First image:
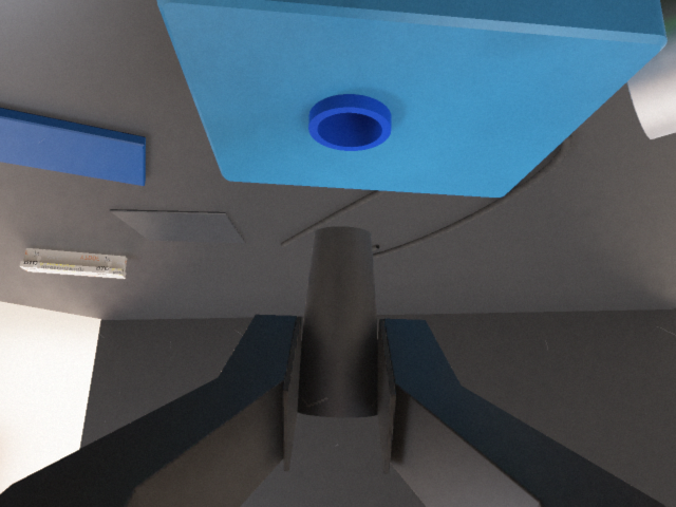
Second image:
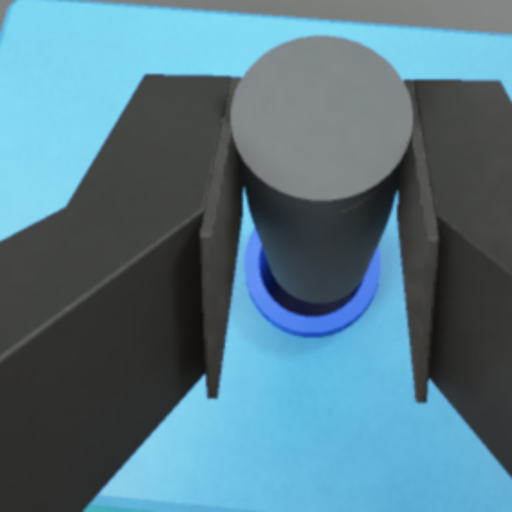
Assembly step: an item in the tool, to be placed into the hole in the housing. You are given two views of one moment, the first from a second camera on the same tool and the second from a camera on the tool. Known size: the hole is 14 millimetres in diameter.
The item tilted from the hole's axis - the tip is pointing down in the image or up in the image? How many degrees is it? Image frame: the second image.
3.3° down
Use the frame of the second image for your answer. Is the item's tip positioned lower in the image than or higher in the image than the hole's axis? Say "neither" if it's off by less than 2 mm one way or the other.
Lower
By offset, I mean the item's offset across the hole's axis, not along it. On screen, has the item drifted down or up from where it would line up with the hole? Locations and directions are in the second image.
Down
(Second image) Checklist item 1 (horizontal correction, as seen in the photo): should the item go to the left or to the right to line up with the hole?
Left
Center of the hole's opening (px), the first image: (349, 131)
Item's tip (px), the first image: (342, 234)
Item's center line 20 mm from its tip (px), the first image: (339, 340)
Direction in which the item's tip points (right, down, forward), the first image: [0.03, -0.98, 0.21]
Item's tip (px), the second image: (319, 250)
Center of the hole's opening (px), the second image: (312, 261)
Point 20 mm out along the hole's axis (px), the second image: (312, 214)
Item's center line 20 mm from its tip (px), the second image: (320, 175)
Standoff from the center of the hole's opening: 25.3 mm
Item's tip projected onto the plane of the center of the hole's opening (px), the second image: (318, 305)
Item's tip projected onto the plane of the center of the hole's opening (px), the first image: (346, 116)
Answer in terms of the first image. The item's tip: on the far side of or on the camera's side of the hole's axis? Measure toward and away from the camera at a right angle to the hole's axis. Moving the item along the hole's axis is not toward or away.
Camera's side
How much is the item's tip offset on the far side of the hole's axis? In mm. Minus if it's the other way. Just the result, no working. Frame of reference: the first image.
-5.6
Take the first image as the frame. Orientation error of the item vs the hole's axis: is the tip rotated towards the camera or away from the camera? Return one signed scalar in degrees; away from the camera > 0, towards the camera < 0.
-3.3
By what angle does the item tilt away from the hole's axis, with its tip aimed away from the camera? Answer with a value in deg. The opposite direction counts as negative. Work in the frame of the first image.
-3.3
